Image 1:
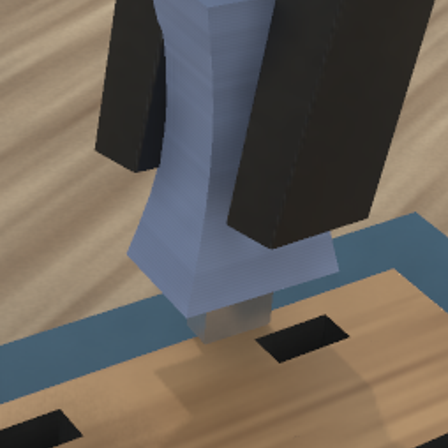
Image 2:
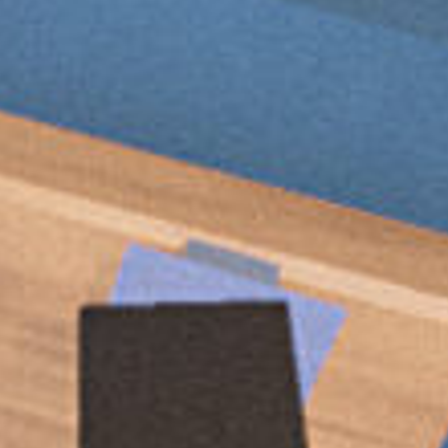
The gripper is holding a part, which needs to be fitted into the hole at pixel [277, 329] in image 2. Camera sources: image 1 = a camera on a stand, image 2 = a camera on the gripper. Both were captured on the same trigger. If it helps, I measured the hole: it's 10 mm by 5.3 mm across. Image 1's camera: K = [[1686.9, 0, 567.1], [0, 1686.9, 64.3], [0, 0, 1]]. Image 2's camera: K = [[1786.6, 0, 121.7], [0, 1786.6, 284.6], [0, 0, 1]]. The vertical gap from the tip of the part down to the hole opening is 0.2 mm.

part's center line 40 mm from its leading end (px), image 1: [253, 20]
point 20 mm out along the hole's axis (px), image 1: [318, 193]
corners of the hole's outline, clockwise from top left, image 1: [254, 339], [325, 314], [350, 337], [279, 363]
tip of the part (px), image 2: [229, 265]
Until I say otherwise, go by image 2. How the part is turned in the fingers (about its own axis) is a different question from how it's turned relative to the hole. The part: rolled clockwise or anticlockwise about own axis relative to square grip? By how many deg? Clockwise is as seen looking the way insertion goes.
clockwise, 16°
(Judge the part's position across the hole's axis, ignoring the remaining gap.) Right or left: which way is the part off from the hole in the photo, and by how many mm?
Left, 5 mm
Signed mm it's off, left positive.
5 mm
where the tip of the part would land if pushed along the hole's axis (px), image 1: [228, 326]
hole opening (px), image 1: [302, 338]
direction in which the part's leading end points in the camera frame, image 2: [0.17, -0.66, 0.73]
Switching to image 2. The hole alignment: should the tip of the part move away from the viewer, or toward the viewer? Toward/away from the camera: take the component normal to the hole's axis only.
away
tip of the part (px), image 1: [228, 325]
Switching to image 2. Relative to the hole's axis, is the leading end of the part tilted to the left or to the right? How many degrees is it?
0°
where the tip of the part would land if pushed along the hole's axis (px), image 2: [229, 264]
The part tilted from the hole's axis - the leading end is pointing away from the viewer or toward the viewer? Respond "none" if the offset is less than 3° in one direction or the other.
none
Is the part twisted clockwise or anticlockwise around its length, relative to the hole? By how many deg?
clockwise, 2°
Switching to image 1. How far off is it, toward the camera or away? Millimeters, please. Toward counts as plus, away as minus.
-1 mm
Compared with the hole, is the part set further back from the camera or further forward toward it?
Further back
